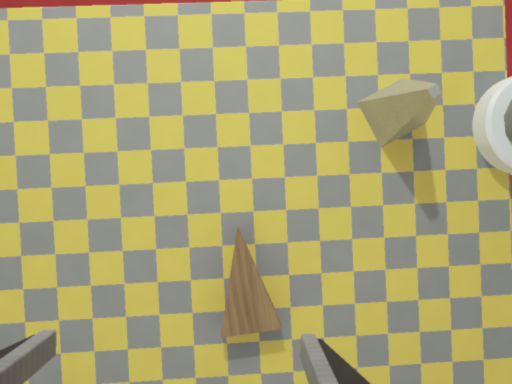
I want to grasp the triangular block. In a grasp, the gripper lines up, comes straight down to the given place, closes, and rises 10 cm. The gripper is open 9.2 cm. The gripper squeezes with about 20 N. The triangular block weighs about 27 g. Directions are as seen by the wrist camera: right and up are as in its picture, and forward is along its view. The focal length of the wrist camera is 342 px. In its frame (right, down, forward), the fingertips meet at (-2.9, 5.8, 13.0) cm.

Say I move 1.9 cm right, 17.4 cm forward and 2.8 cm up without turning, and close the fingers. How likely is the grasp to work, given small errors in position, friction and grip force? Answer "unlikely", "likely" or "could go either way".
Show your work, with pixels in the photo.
Open fingertips: (193, 223) and (296, 226)
Their height above the table: 0.6 cm
Way in: clear.
The fingers overlap it by 1.3 cm from their tips.
Width at the pads: 0.1 cm
Once gripped, the pads press on it about 15° from head-on.
Weight: about 27 g
Center of mass: (246, 294), 6.0 cm horizontally from the middle of where it's gripped
The pads can hold that.
Answer: likely
